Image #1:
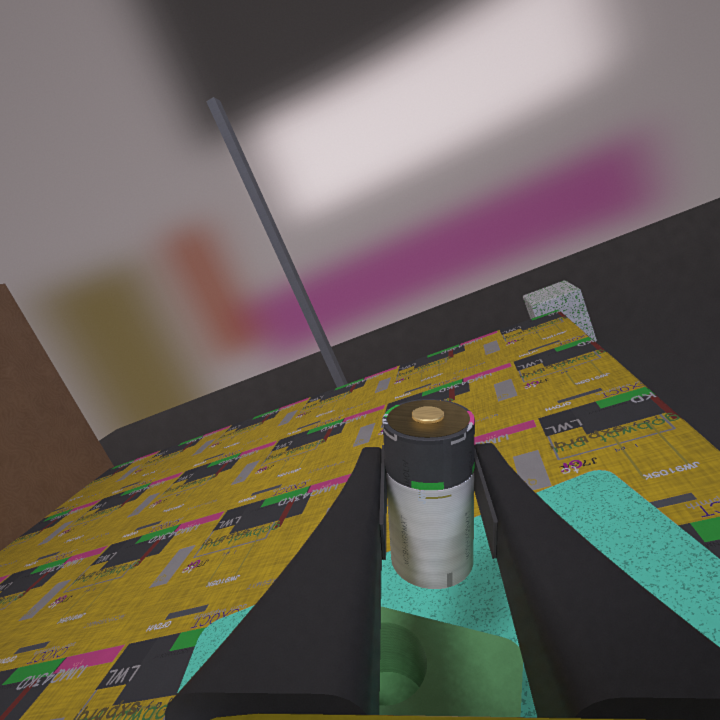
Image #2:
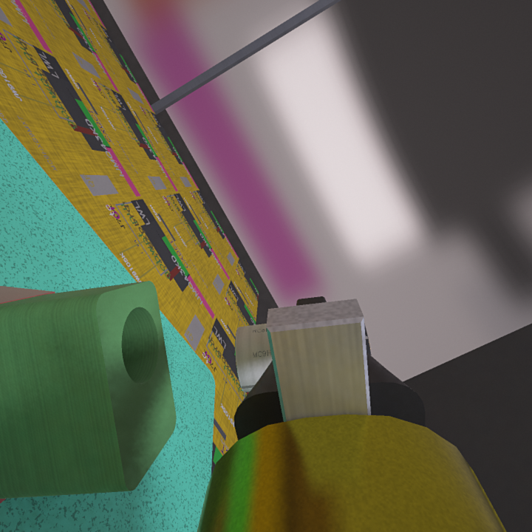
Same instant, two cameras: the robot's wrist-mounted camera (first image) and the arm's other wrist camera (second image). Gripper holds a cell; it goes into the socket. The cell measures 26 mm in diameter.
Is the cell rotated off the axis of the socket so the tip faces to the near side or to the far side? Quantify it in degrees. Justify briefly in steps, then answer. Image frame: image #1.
If it were straight, the cell would be seen about 46° from end-on
It's seen about 48° from end-on
Its back end leans 48 - 46 = 2° to the far side, so its tip points to the near side
Answer: near side, 2°
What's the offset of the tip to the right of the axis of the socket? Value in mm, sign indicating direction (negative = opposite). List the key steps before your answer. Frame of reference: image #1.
Tip at (431, 557), socket at (383, 660)
Gap along the axis ≈ 34.3 mm
Pushed straight in, it lands at (433, 635)
Its miss has a component of 51.6 px right
Scale that way ≈ 2.97 px/mm
Offset = 51.6 / 2.97 = 17.4 mm
Answer: 17.4
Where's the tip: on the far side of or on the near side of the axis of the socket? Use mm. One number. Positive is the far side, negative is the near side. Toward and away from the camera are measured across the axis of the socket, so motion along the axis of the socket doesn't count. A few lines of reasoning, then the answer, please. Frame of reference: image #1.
Image #1: tip at (431, 557), socket at (383, 660)
Image #2: tip at (241, 358), socket at (142, 344)
Let g be the gap along the axis, d the offset away from image #1's camera, and s the offset to the right in image #1
s ≈ 17.4 mm
In image #1 it looks 26.4 mm out along the axis: 0.6 g + 0.8 d - 0.06 s = 26.4
In image #2 it looks 38.1 mm out along the axis: 0.89 g + 0.39 d + 0.24 s = 38.1
Solving: g = 34.4 mm, d = 8.5 mm
Answer: 8.5
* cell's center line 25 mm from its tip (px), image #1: (429, 491)
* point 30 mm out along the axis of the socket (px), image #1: (377, 591)
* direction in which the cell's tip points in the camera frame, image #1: [0.07, 0.94, 0.33]
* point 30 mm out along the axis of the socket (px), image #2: (218, 336)
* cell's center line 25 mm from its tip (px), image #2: (302, 351)
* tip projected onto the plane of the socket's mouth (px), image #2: (162, 366)
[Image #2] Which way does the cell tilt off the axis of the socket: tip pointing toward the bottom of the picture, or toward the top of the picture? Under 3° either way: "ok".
ok
